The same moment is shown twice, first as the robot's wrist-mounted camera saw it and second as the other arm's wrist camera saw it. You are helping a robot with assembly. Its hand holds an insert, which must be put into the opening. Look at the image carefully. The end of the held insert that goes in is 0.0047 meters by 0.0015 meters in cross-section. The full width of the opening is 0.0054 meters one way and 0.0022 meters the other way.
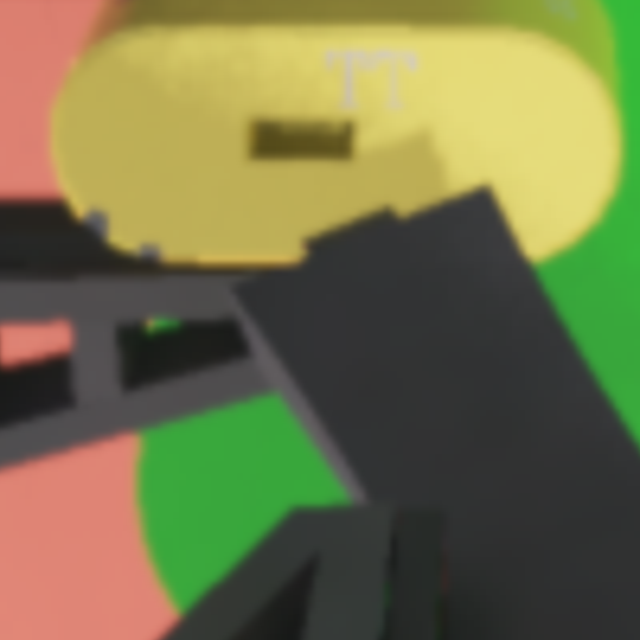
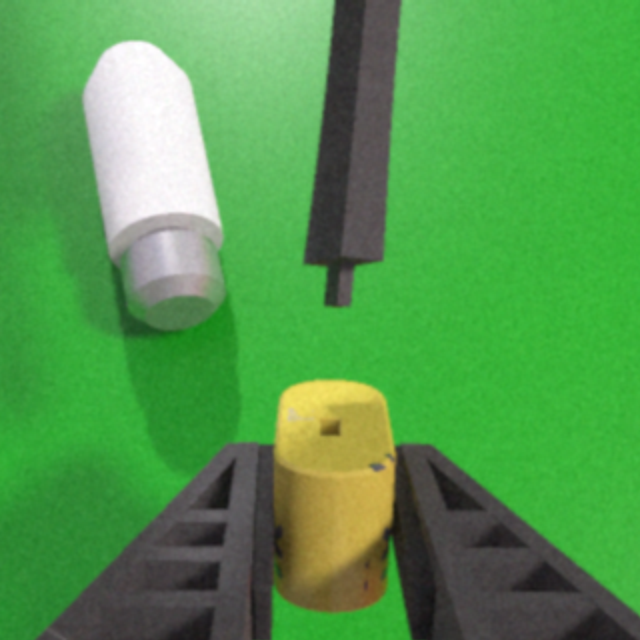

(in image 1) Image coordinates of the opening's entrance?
[301, 140]
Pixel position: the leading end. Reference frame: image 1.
[349, 234]
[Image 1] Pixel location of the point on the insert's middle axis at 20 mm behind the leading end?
[465, 424]
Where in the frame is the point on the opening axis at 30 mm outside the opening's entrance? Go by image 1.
[252, 363]
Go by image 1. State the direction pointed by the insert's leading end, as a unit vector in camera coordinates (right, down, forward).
[-0.31, -0.51, 0.80]
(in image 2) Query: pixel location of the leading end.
[336, 306]
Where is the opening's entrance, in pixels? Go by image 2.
[329, 426]
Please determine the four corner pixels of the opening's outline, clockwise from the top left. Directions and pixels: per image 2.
[319, 417], [339, 418], [340, 435], [319, 435]
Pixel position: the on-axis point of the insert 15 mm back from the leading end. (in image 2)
[350, 164]
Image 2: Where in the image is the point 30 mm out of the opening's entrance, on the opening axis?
[337, 140]
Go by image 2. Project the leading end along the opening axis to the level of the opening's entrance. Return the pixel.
[333, 416]
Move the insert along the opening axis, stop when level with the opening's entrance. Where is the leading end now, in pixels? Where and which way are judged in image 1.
[363, 150]
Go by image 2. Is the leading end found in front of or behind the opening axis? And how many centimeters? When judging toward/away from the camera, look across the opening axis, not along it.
behind, 0.31 cm
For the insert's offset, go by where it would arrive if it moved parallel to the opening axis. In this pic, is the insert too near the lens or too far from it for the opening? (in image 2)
Too far
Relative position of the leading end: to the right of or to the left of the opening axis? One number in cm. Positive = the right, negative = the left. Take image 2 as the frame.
0.04
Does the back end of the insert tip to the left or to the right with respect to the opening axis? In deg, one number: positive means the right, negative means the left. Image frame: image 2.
4
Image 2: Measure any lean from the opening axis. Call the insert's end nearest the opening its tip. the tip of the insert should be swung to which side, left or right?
right
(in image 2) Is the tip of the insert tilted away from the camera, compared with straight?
No
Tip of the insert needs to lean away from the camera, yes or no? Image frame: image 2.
Yes
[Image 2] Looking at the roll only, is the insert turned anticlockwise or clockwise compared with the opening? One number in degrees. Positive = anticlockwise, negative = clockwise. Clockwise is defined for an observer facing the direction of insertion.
18
